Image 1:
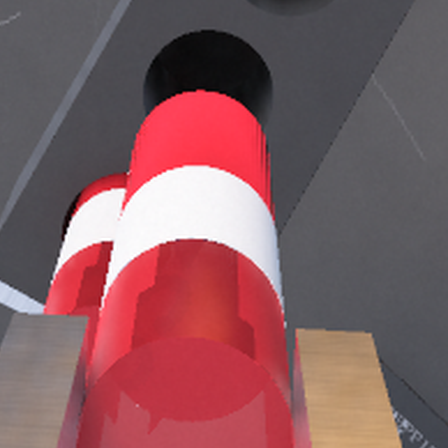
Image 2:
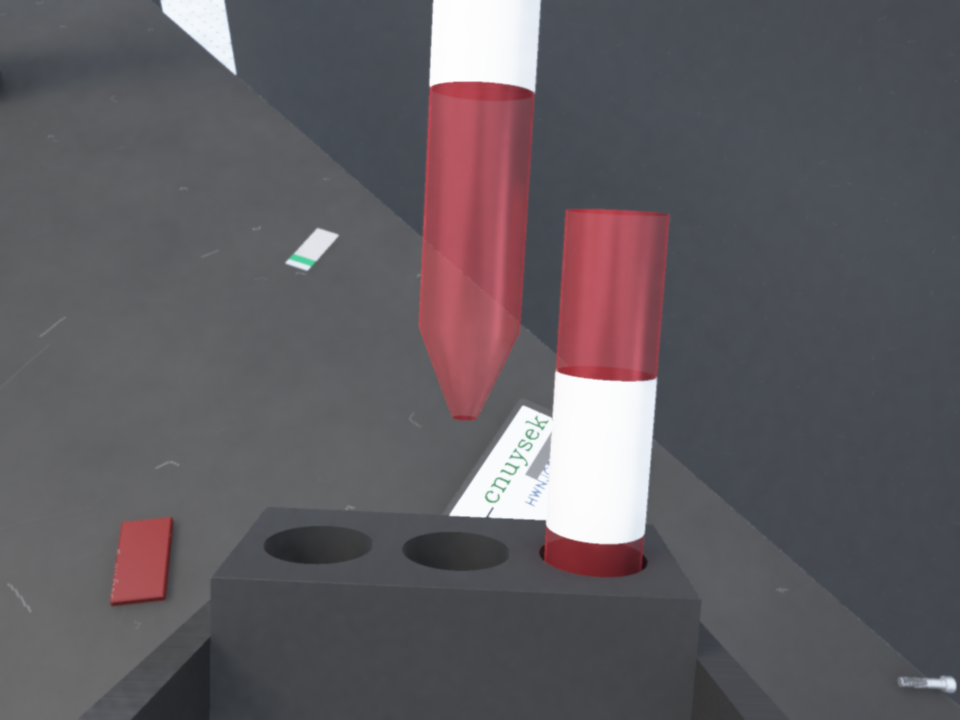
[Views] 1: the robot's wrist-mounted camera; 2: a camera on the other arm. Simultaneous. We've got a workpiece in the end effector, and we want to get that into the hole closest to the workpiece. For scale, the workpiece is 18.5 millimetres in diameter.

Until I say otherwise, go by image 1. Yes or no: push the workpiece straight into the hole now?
Yes. It's lined up and straight, so slide it straight in.
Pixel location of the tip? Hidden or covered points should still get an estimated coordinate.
x=202, y=130
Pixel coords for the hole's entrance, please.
x=208, y=94
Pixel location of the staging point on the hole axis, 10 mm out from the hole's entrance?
x=207, y=107
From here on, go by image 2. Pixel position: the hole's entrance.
x=456, y=550
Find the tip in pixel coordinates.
x=464, y=418
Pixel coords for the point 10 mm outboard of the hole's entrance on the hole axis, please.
x=458, y=499
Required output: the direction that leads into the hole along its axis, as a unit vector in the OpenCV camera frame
[-0.05, 0.99, 0.13]
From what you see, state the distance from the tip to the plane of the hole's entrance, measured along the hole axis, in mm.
25.9
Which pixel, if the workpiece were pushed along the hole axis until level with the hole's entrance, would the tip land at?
x=458, y=551
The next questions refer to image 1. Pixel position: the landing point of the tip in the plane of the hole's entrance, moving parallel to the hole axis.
x=204, y=95
